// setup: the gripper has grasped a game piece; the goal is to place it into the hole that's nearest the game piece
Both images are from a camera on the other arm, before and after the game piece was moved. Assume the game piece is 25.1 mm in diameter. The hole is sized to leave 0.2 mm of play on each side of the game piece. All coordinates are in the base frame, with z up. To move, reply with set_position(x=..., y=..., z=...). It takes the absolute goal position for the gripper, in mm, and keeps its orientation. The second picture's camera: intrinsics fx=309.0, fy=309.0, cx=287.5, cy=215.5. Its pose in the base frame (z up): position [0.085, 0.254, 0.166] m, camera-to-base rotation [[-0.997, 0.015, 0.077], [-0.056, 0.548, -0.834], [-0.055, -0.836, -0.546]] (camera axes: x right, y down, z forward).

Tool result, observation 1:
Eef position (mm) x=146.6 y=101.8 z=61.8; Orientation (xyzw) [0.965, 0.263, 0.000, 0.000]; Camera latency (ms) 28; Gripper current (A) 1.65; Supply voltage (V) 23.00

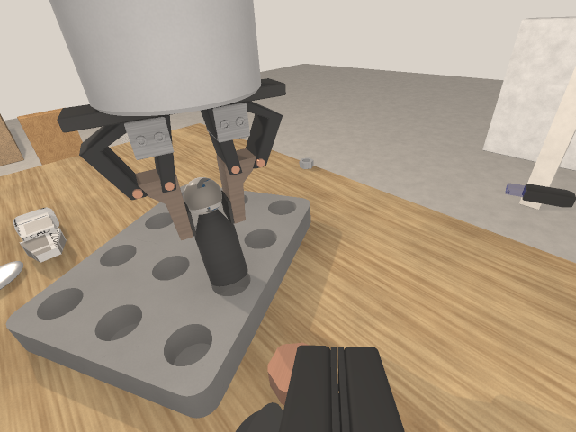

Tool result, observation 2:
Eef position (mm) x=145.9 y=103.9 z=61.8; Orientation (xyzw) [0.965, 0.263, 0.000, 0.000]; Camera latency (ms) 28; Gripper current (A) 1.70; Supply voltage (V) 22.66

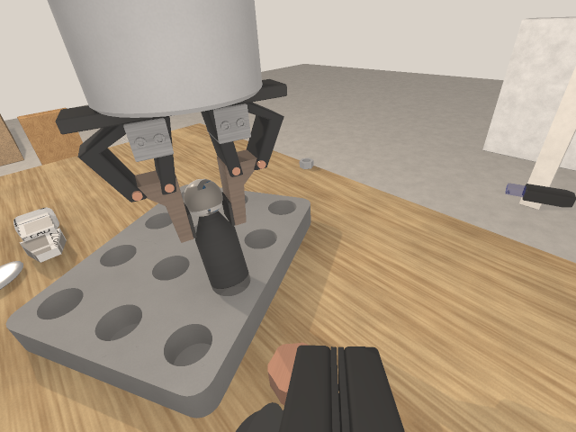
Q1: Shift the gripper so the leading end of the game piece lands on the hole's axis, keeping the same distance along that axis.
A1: set_position(x=146.4, y=101.8, z=61.8)
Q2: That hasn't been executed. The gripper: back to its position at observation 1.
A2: set_position(x=146.6, y=101.8, z=61.8)
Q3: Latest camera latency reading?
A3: 28 ms
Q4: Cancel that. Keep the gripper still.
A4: set_position(x=145.9, y=103.9, z=61.8)
